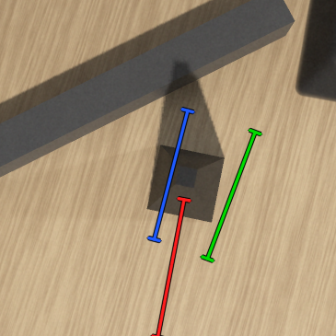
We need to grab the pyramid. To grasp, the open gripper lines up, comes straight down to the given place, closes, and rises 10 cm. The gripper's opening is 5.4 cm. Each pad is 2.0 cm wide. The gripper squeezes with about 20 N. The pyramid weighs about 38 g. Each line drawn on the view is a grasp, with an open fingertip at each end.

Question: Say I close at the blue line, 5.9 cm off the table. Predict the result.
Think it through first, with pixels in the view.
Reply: Open fingertips: [154, 239] and [187, 110]
Way in: clear.
The fingers overlap it by 2.0 cm from their tips.
Width at the pads: 1.4 cm
Once gripped, the pads press on it about 10° from head-on.
Weight: about 38 g
Center of mass: [186, 181], 0.2 cm horizontally from the middle of where it's gripped
The pads can hold that.
Answer: It's held firmly, and lifts cleanly.
